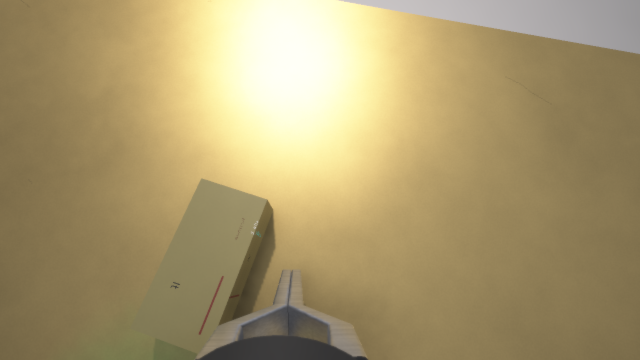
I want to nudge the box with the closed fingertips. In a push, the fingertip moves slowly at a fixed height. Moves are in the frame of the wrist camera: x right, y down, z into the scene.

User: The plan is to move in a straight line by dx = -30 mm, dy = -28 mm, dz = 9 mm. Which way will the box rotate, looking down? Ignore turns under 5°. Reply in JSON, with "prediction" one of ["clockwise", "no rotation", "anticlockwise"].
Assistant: {"prediction": "anticlockwise"}

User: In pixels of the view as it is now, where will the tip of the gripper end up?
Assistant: [234, 227]

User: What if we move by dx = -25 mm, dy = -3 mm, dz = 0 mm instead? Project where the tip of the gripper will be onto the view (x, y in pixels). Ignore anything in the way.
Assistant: [240, 282]

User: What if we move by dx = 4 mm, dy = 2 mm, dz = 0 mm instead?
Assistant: [300, 294]
